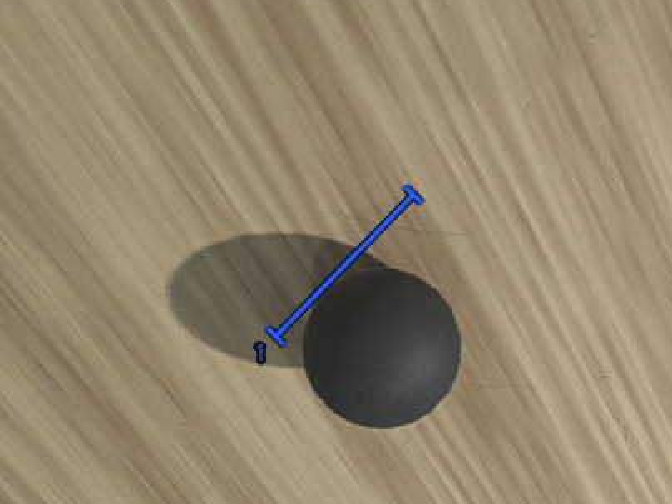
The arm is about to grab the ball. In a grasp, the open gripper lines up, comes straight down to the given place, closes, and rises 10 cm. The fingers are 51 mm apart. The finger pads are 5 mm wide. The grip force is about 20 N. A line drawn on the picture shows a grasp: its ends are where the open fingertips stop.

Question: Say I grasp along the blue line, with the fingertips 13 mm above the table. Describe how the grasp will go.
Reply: A finger catches its edge, and pushes it aside.
